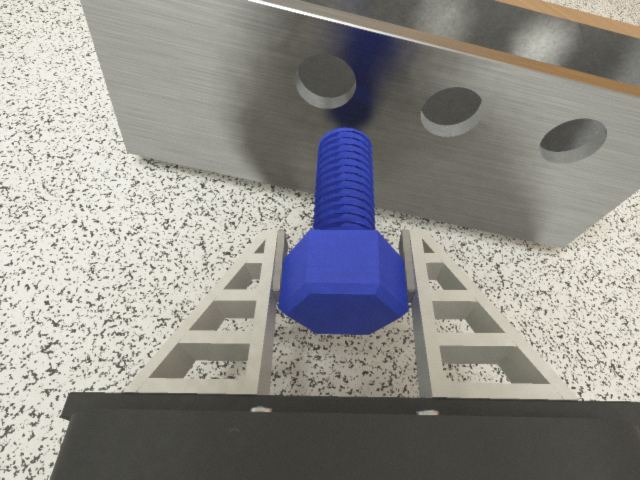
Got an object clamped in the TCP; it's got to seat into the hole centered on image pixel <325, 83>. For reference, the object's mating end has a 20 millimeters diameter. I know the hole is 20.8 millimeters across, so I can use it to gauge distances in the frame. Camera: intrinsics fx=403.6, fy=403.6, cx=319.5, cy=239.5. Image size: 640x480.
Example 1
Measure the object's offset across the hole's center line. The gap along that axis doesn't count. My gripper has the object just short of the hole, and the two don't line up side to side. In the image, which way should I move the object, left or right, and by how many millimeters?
Left, 10.5 mm
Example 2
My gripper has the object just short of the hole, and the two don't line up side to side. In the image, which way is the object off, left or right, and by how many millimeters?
Right, 10.5 mm
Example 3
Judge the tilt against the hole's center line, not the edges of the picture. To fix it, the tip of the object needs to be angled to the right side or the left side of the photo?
It needs to be angled to the right side.
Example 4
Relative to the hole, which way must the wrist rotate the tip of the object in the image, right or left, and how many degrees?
Right, 5 degrees
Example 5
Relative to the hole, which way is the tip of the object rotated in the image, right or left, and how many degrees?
Left, 5 degrees
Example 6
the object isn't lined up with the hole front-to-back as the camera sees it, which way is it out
back, away from the camera
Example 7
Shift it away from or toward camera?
Toward
